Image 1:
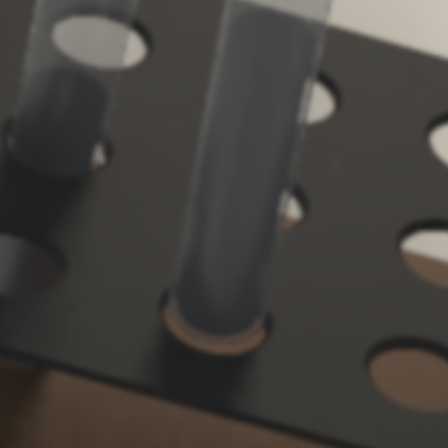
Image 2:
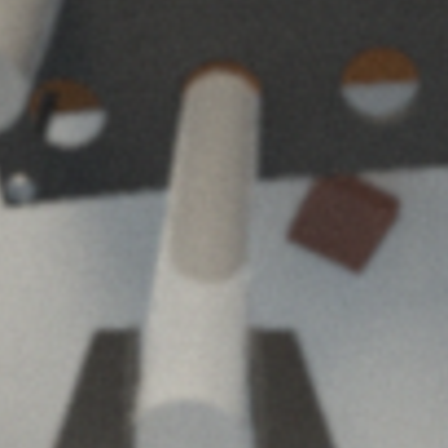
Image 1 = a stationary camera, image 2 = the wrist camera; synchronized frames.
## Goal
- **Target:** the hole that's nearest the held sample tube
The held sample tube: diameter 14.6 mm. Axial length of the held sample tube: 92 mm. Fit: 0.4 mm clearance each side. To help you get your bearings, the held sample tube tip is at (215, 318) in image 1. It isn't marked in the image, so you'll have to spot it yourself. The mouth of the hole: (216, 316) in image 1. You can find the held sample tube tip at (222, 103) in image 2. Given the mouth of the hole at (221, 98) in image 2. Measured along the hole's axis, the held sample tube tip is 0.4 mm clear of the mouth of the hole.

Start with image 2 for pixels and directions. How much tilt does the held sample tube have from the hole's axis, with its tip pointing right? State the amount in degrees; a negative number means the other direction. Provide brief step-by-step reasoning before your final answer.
Tip at (222, 103)
50 mm back along its center line: (207, 247)
If it were straight, that would be at (221, 250)
The difference has a component of 13.7 px left
At about 6.28 px/mm, that's 13.7 / 6.28 = 2.2 mm
Its back end leans asin(2.2 / 50) = 3° that way, so its tip points right
So: 3

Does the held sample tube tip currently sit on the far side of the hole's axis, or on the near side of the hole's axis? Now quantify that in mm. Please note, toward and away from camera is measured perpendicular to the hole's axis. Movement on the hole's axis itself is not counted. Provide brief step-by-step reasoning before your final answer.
Image 2: tip at (222, 103), hole at (221, 98)
Image 1: tip at (215, 318), hole at (216, 316)
Let g be the gap along the axis, d the offset away from image 2's camera, and s the offset to the right in image 2
s ≈ 0.1 mm
In image 2 it looks 1.2 mm out along the axis: 0.46 g + 0.89 d = 1.2
In image 1 it looks -0.3 mm out along the axis: 0.79 g - 0.6 d - 0.09 s = -0.3
Solving: g = 0.5 mm, d = 1.1 mm
So: 1.1 mm to the far side

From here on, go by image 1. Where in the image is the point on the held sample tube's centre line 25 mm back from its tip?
(242, 184)

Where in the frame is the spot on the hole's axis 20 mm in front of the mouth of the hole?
(242, 212)

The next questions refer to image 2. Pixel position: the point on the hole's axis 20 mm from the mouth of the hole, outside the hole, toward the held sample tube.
(221, 148)

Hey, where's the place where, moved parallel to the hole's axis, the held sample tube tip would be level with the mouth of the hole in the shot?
(222, 102)

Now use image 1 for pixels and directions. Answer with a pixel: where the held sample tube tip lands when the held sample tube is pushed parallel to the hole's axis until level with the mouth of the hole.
(214, 320)

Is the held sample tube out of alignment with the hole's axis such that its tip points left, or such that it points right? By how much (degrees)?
2 deg right

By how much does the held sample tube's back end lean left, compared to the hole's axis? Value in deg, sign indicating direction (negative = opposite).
2
